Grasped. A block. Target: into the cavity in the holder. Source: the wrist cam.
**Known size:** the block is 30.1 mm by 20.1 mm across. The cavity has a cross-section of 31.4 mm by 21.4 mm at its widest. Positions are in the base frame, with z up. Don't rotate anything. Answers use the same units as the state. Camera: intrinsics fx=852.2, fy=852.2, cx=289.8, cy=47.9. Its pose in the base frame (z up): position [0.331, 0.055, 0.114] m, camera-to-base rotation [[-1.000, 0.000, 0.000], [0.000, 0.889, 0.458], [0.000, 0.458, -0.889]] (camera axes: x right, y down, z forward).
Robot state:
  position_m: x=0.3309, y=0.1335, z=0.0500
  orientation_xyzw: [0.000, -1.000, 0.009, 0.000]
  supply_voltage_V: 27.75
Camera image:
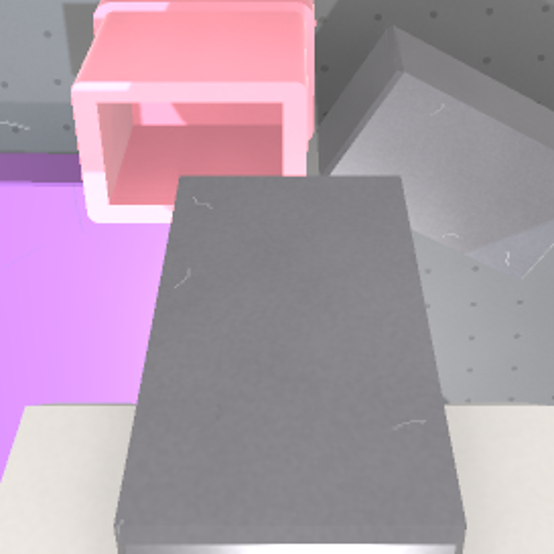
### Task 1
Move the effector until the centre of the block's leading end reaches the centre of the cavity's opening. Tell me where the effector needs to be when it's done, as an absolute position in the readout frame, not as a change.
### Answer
x=0.3478, y=0.1395, z=0.0230

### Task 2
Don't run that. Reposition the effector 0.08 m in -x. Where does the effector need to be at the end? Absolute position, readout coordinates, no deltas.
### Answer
x=0.2509, y=0.1335, z=0.0500
